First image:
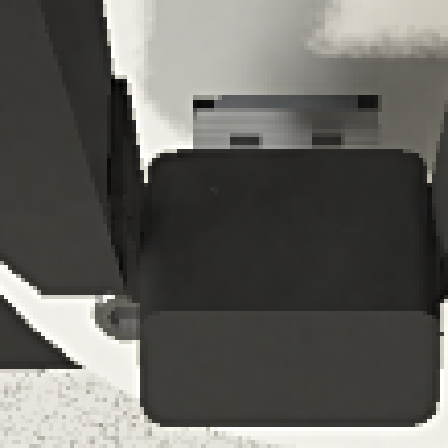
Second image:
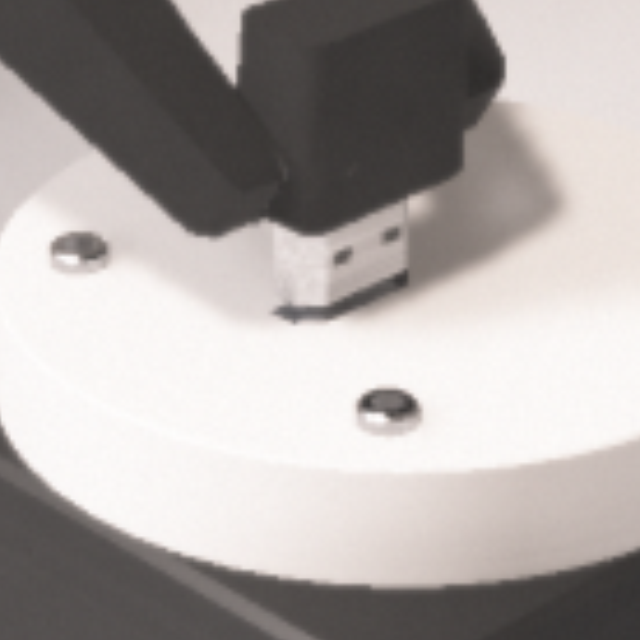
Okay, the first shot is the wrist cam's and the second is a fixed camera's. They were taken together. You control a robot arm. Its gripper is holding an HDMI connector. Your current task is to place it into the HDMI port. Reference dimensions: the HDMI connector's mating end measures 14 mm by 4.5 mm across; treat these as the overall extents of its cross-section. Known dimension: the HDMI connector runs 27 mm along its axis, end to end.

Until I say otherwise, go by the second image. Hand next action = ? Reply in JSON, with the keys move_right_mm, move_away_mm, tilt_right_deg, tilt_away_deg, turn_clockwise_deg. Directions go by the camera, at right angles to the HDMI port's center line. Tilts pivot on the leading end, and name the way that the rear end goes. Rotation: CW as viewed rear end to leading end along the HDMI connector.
{"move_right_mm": 0.0, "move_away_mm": 0.0, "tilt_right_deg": 0, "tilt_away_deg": 0, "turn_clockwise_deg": 0}
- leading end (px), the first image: x=286, y=132
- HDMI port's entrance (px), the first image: x=285, y=123
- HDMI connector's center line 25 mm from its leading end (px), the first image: x=289, y=350
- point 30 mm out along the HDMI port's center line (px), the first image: x=289, y=384
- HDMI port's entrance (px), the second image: x=347, y=294
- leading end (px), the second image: x=348, y=281
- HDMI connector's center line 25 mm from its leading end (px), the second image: x=354, y=20
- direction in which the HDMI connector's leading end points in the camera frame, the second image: [-0.02, 0.96, 0.26]
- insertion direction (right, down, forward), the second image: [-0.02, 0.97, 0.25]
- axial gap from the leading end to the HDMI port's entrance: 0.1 cm
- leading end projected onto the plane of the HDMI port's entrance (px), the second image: x=347, y=294
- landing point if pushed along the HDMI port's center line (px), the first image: x=285, y=123
